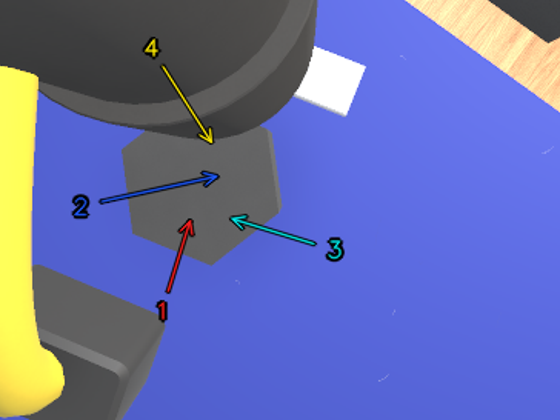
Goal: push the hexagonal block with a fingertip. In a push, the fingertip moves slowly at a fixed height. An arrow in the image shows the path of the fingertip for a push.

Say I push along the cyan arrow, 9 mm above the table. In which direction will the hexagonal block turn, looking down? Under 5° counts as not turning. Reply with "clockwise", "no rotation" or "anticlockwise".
clockwise
